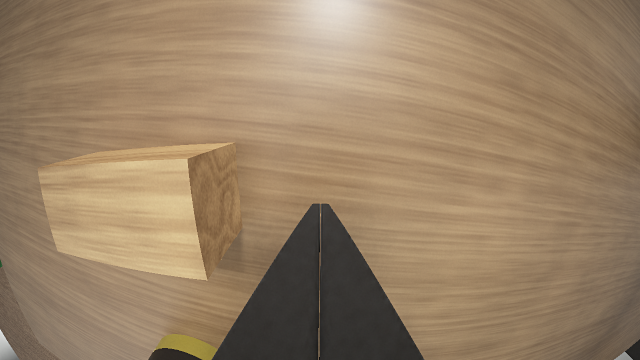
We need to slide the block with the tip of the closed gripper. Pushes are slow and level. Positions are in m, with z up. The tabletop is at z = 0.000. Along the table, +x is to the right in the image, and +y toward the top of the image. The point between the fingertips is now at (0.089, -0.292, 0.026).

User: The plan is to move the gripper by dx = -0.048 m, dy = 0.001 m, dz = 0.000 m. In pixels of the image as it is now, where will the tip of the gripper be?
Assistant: (197, 206)

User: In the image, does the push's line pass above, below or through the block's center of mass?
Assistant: Through it

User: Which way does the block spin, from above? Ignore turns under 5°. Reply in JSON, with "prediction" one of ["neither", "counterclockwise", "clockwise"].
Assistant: {"prediction": "neither"}
